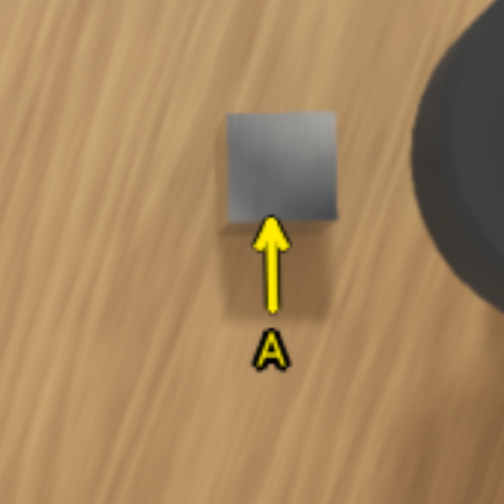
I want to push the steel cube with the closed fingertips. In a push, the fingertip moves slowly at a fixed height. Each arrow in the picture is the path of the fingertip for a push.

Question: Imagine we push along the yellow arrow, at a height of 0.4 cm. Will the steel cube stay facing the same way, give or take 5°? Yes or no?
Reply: Yes
